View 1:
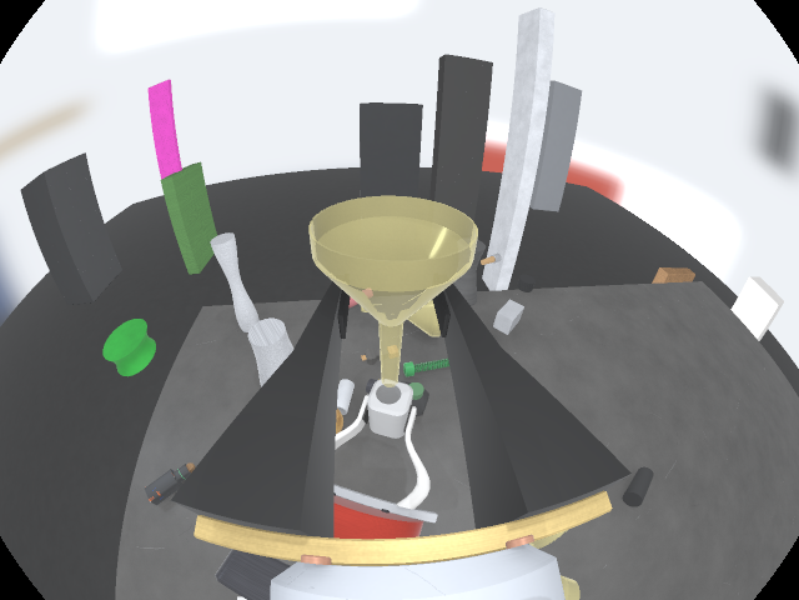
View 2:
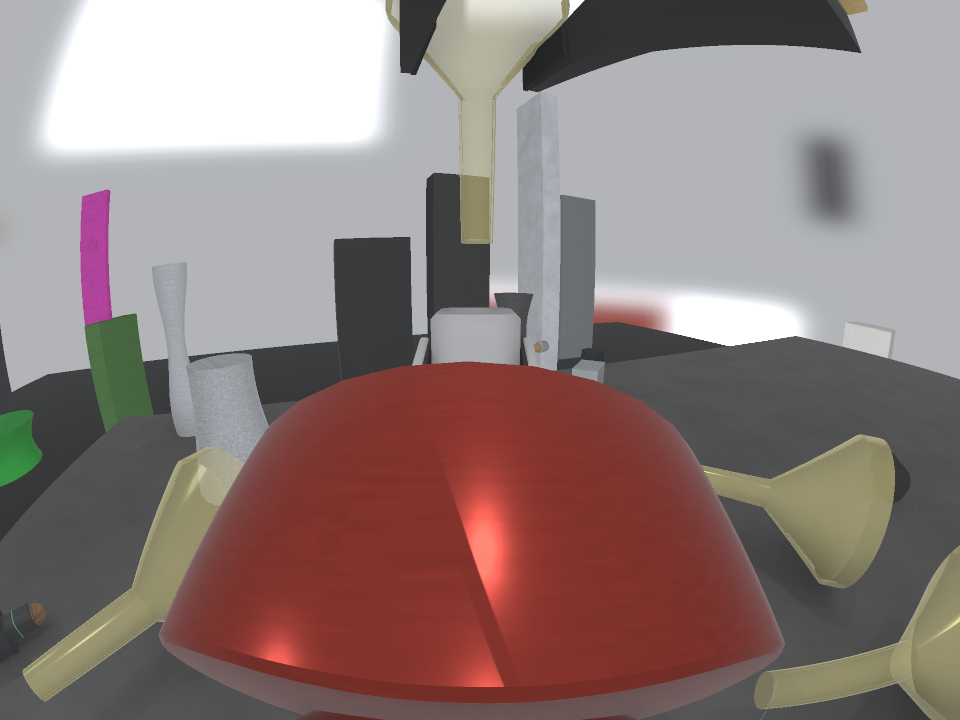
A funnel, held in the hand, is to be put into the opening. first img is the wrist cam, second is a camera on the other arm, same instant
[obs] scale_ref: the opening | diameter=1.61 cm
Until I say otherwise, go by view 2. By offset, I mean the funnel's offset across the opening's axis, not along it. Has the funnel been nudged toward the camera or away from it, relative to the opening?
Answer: Toward it
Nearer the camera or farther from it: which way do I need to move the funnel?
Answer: Farther from it.
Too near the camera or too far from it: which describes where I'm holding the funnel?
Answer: Too near the camera.
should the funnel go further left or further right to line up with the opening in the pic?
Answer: further left
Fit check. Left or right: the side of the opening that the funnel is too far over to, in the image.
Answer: Right
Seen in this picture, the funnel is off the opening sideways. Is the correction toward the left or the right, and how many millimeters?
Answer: Toward the left, 2 mm
